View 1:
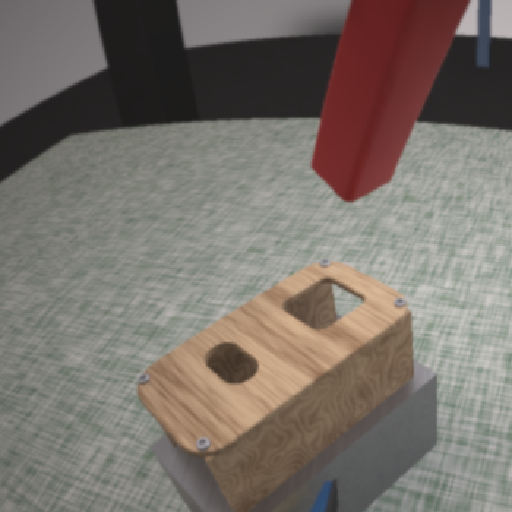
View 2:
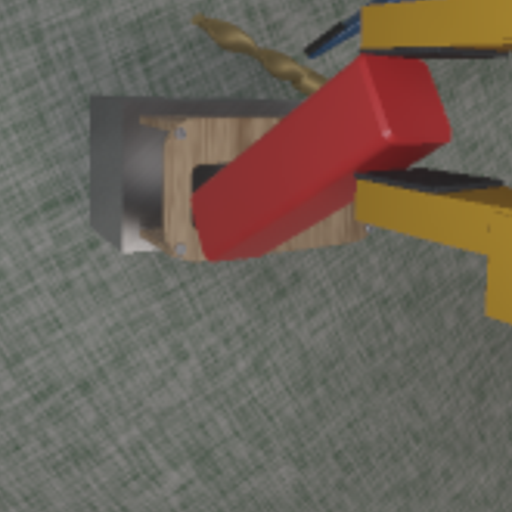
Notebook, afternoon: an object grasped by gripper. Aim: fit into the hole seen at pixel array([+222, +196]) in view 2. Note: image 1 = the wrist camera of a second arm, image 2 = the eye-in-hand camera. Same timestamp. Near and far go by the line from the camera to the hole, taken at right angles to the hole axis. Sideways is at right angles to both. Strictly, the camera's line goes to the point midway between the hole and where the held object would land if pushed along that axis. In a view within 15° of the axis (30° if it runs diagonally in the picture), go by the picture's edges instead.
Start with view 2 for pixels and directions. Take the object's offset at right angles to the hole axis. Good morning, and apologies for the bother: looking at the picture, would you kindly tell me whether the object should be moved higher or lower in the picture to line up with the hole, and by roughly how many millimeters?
Higher, by 8.5 mm

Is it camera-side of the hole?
Yes.

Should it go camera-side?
No.

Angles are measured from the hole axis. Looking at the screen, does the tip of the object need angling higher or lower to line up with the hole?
Higher
